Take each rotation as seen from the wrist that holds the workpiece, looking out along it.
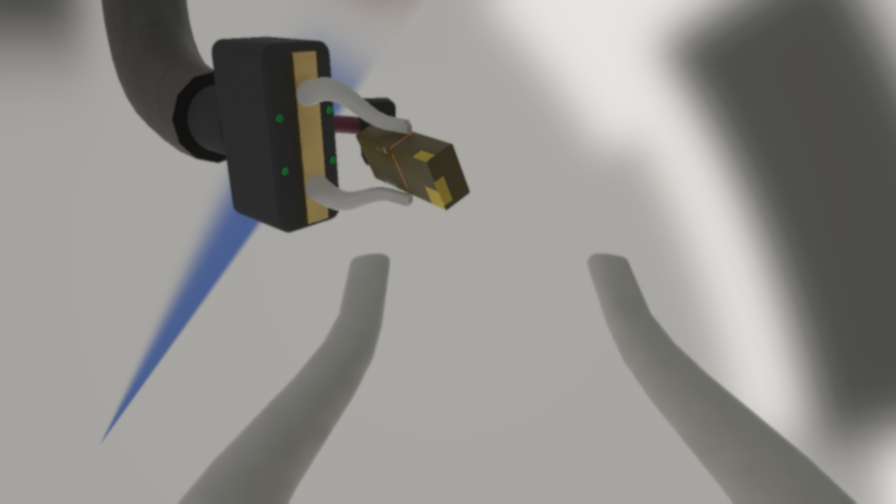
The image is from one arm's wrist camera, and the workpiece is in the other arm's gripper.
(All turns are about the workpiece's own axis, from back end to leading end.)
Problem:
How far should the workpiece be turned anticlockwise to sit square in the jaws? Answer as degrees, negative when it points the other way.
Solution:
23.8
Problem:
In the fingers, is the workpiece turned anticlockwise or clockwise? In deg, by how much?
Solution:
clockwise, 23.8°
